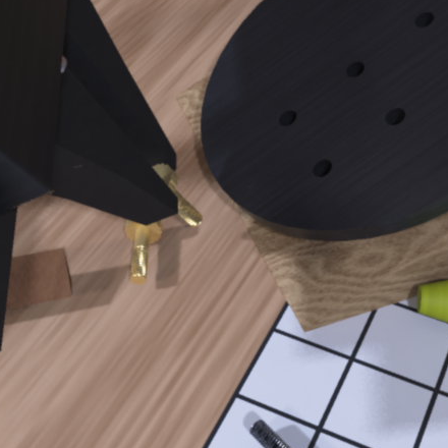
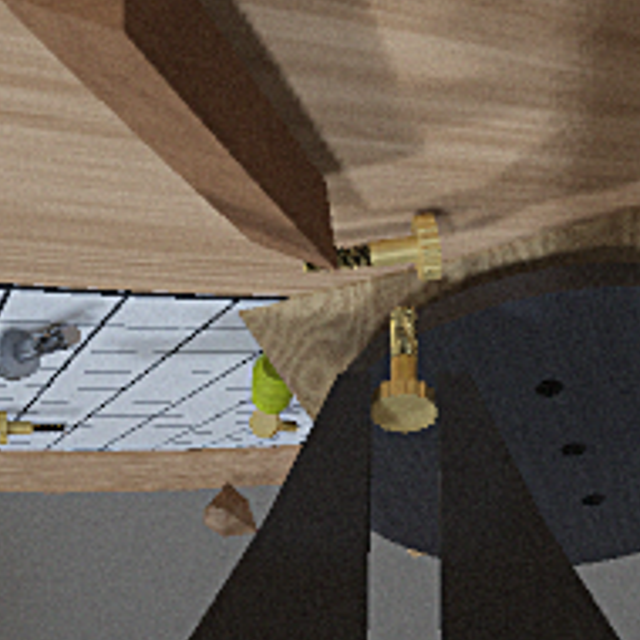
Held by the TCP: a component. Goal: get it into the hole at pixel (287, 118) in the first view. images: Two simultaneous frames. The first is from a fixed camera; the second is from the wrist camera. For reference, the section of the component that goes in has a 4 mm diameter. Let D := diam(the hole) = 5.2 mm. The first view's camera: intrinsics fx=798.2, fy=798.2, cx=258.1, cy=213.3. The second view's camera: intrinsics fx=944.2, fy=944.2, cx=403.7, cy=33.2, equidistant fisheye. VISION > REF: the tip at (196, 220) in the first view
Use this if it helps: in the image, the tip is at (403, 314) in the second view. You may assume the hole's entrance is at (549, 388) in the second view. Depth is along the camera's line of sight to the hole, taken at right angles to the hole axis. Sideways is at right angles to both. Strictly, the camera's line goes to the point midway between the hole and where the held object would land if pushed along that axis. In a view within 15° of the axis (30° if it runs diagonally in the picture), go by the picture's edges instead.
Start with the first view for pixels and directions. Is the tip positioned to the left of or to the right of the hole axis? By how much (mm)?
left, 35.4 mm
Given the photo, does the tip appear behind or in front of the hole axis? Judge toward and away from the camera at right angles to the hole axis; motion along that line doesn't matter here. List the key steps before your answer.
The first view: tip at (196, 220), hole at (287, 118)
The second view: tip at (403, 314), hole at (549, 388)
Let g be the gap along the axis, d the offset away from the first view's camera, and s the offset to the right in the first view
s ≈ -35.4 mm
In the first view it looks -7.0 mm out along the axis: 0.72 g + 0.69 d + 0.08 s = -7.0
In the second view it looks -20.7 mm across the axis (right is positive): 0.96 d + 0.27 s = -20.7
Solving: g = 5.3 mm, d = -11.6 mm
Final answer: in front
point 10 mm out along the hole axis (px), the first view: (271, 95)
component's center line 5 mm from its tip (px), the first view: (186, 210)
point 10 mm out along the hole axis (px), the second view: (555, 432)
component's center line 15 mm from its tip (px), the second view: (403, 390)
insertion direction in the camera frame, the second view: [0.00, -0.51, 0.86]
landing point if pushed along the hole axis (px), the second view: (403, 290)
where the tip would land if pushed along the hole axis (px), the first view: (206, 230)
